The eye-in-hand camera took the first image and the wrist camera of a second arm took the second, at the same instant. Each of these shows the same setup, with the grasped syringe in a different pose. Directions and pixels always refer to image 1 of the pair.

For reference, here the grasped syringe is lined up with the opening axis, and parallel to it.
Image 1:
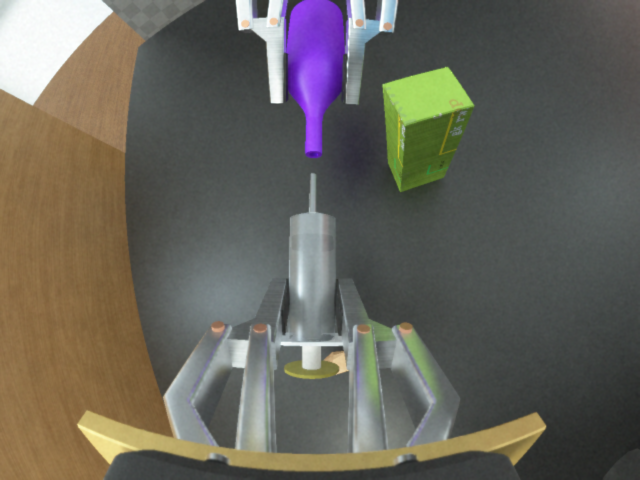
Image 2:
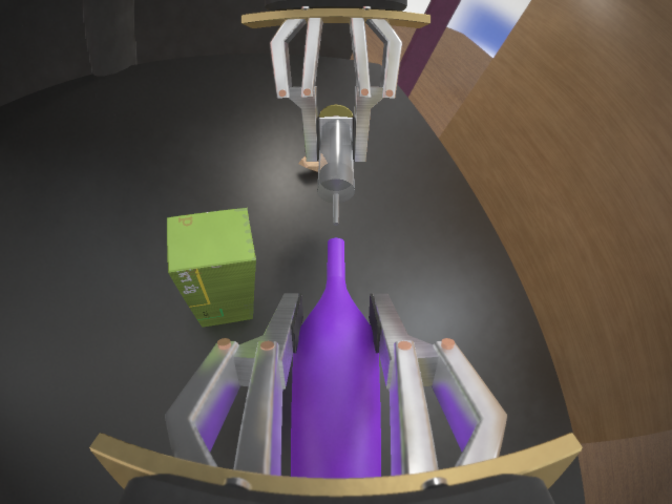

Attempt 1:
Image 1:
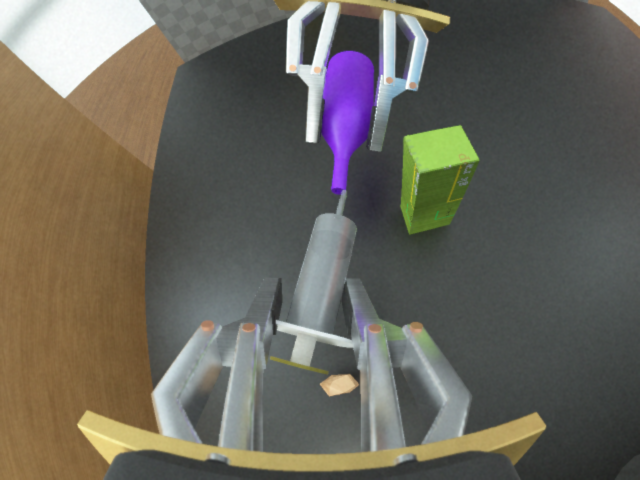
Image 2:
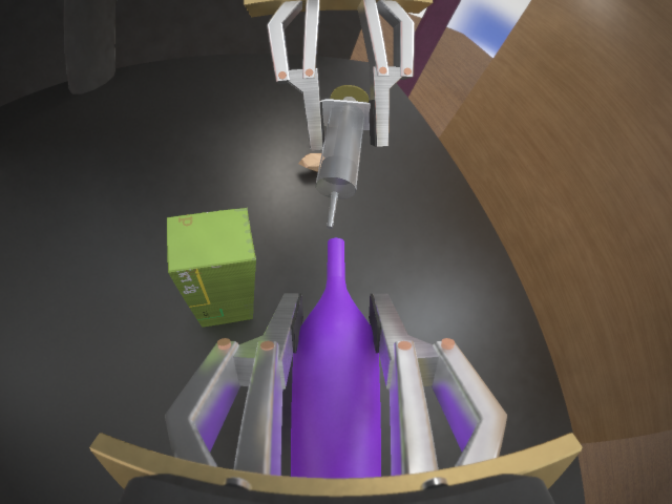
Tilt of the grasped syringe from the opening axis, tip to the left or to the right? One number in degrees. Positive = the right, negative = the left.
7

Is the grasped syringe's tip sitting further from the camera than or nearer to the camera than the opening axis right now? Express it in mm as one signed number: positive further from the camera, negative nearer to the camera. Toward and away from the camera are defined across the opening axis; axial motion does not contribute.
-7.9
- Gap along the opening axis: 3.9 mm

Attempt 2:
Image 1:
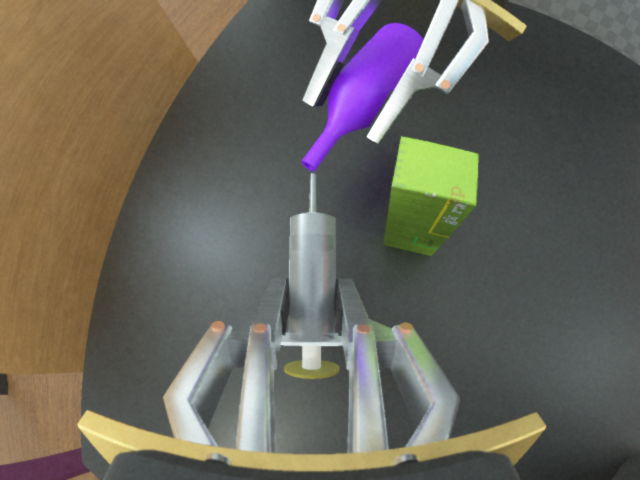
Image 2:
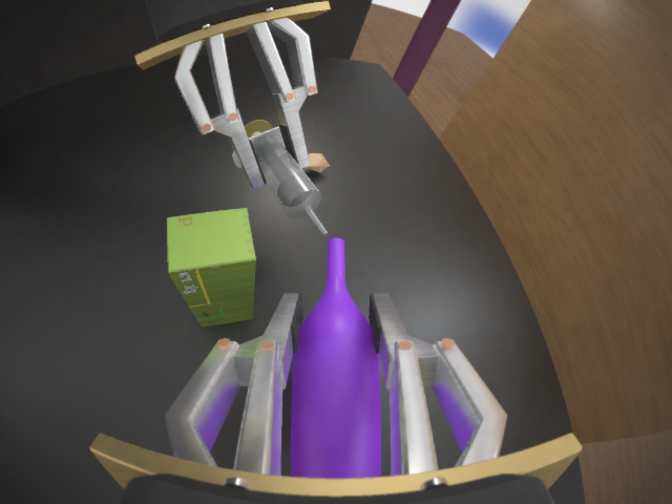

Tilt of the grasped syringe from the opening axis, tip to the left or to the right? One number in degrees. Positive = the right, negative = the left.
-31

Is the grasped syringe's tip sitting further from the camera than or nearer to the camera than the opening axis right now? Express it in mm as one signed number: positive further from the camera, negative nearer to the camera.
-3.1
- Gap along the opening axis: 3.2 mm

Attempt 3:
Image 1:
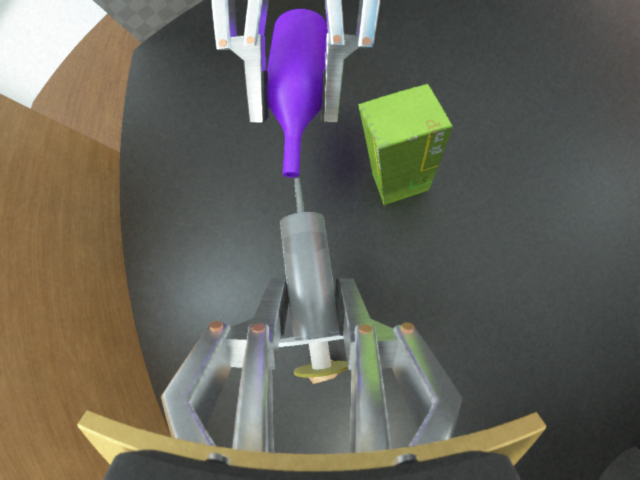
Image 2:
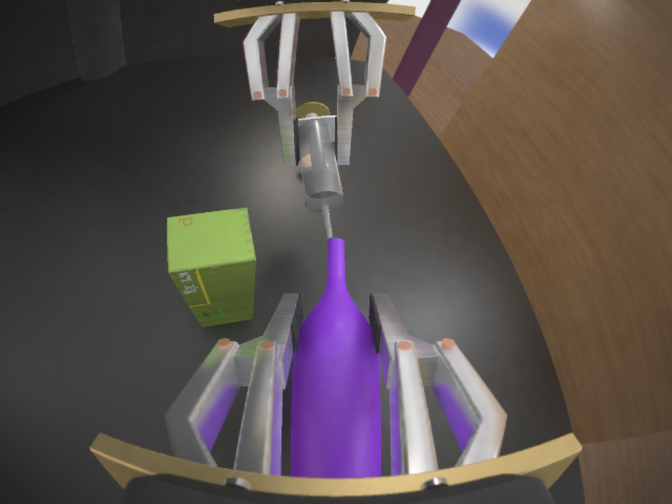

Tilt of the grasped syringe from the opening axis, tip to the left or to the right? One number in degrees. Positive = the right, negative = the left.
-8

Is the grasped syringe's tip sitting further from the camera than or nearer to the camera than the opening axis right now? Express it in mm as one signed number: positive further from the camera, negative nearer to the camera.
0.3
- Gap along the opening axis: 2.2 mm
